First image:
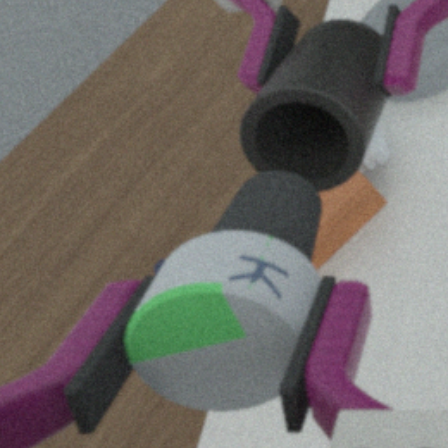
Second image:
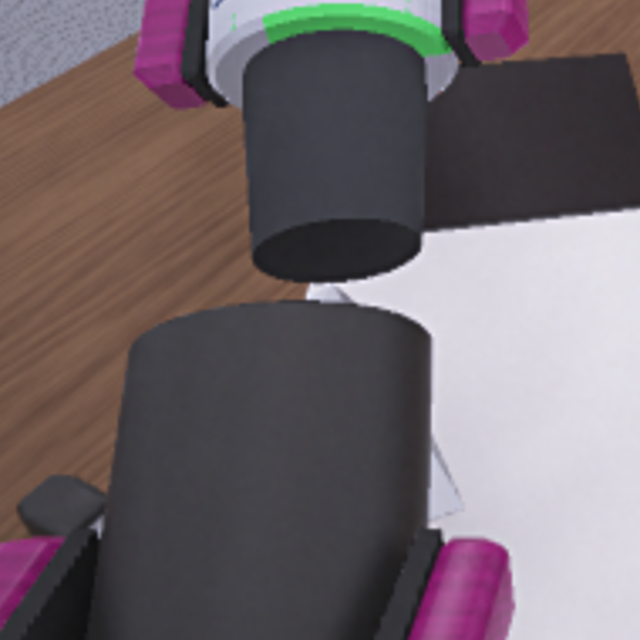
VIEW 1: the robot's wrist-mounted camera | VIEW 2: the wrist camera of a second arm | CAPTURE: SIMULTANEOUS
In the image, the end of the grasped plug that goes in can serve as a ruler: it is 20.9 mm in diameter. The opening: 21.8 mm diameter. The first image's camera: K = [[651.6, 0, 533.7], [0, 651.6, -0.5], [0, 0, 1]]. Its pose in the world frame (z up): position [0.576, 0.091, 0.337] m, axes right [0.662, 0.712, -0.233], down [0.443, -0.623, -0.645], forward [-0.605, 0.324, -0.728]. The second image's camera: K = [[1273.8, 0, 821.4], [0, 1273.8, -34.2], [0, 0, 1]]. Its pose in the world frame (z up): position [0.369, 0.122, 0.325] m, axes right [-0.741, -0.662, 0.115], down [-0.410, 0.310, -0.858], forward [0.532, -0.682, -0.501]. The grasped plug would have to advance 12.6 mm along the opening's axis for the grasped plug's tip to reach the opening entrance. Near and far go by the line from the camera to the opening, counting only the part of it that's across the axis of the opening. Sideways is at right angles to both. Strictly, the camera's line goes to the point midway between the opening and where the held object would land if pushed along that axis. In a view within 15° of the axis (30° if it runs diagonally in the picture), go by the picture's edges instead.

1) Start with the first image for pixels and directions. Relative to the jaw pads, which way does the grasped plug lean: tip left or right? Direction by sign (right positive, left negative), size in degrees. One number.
-4.2

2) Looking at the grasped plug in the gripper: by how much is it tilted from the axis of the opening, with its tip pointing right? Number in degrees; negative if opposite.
-3.8

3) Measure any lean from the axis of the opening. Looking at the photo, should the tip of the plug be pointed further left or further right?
It should be pointed further right.

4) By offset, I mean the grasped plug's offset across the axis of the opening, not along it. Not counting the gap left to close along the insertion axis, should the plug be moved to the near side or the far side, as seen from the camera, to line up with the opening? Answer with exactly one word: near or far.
near
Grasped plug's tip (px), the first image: (279, 205)
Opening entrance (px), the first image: (302, 142)
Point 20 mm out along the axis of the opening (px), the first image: (269, 199)
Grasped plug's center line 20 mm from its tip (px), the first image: (249, 276)
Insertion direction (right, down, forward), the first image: [-0.01, -0.37, 0.93]
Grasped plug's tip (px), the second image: (339, 252)
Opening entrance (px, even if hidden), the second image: (286, 346)
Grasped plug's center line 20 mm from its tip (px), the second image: (337, 98)
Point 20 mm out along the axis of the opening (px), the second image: (301, 168)
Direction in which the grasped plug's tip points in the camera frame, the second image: [0.21, 0.82, -0.53]
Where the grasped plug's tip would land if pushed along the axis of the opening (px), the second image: (332, 363)
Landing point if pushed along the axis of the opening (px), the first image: (298, 170)
